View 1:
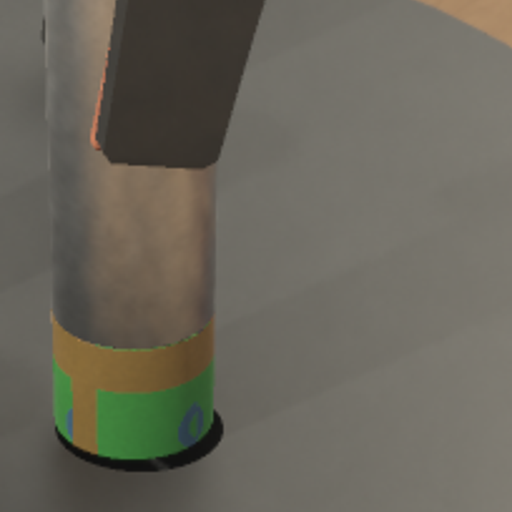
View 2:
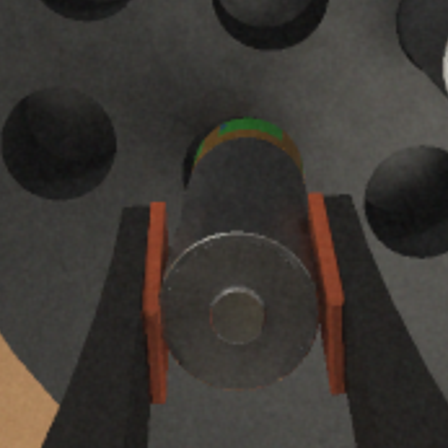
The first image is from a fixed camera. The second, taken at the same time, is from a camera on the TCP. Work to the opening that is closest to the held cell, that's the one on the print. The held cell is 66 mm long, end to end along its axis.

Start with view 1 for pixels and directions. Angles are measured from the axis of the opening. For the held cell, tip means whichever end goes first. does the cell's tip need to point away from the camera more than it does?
no

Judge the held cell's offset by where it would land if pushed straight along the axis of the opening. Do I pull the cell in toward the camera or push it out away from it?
Pull it in toward the camera, 1.3 mm.

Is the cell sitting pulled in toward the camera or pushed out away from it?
Pushed out away from the camera, 1.3 mm.
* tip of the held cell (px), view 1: x=133, y=416
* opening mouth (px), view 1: x=139, y=426
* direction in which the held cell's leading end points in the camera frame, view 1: [0.05, 0.81, 0.58]
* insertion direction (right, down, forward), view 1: [0.02, 0.84, 0.55]
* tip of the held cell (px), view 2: x=248, y=171
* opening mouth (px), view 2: x=240, y=173
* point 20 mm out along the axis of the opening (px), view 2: x=242, y=209
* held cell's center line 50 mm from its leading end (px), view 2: x=241, y=269
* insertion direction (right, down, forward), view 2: [0.01, -0.10, 0.99]
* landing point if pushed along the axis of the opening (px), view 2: x=248, y=170
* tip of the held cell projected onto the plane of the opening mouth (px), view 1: x=133, y=420

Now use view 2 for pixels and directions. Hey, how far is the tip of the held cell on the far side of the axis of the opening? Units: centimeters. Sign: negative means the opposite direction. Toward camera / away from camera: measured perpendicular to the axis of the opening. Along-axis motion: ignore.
-0.03

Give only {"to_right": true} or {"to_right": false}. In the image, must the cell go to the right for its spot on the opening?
{"to_right": false}

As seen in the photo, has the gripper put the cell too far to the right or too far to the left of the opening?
It has put it too far to the right.
